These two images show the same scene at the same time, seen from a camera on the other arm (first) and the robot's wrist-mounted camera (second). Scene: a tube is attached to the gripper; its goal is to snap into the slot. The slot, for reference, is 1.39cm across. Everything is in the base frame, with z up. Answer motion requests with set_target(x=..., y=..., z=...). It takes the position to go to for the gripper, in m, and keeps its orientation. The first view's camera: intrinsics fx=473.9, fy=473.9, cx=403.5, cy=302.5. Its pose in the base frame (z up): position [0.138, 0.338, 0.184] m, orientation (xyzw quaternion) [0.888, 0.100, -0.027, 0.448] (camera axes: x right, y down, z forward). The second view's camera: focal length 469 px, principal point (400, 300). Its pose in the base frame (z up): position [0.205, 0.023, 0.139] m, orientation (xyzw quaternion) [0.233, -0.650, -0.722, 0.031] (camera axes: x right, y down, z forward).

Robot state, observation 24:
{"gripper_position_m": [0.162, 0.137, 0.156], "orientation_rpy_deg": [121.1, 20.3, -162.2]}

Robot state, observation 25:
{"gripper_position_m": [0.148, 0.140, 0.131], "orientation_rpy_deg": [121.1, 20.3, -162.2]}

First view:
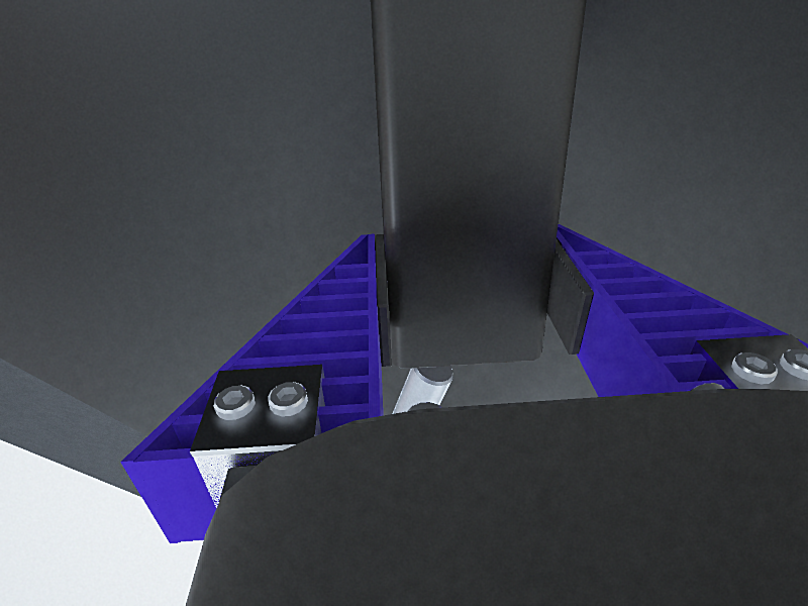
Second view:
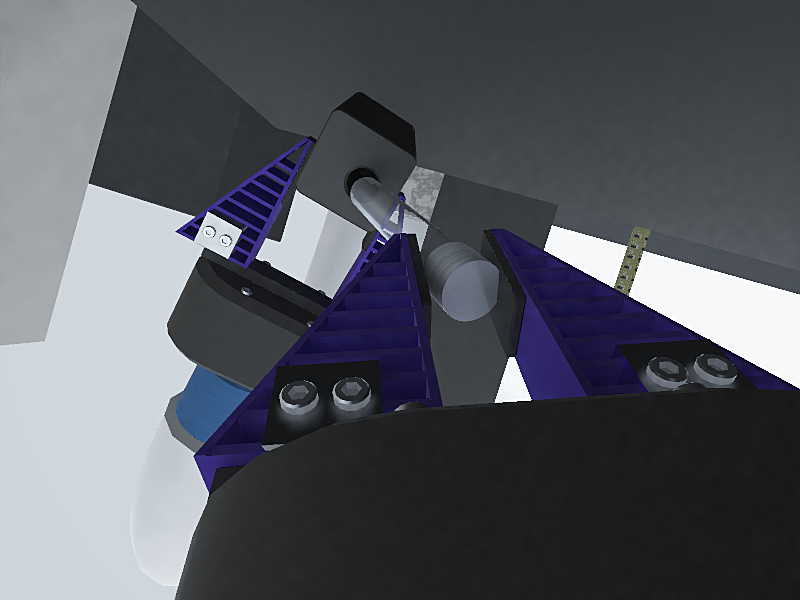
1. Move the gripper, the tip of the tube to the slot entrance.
set_target(x=0.147, y=0.153, z=0.126)
